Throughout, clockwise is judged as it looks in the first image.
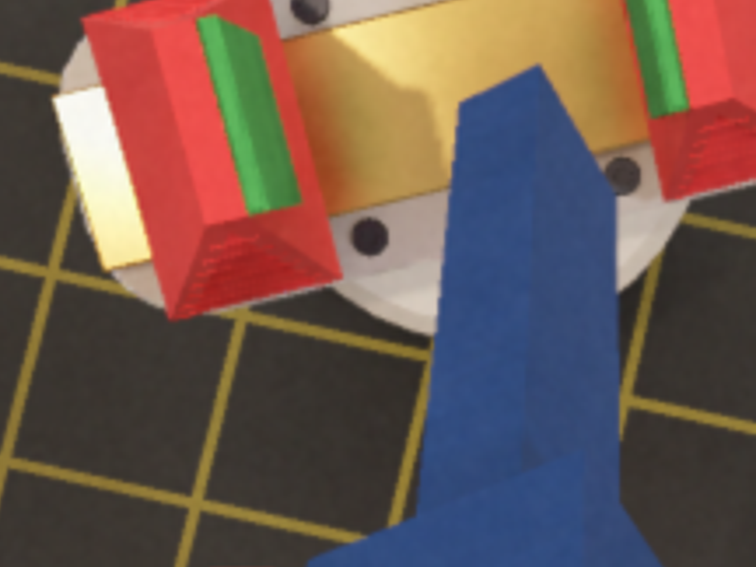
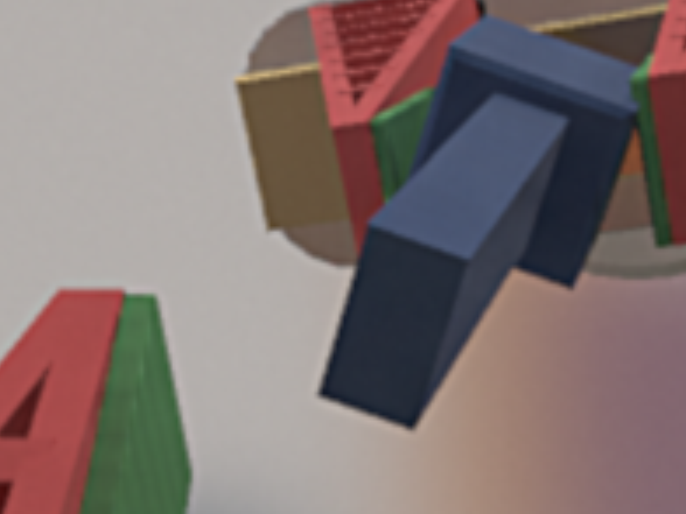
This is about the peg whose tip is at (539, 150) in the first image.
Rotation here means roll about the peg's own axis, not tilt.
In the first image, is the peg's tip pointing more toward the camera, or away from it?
away
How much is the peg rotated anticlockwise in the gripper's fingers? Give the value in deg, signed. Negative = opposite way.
+28
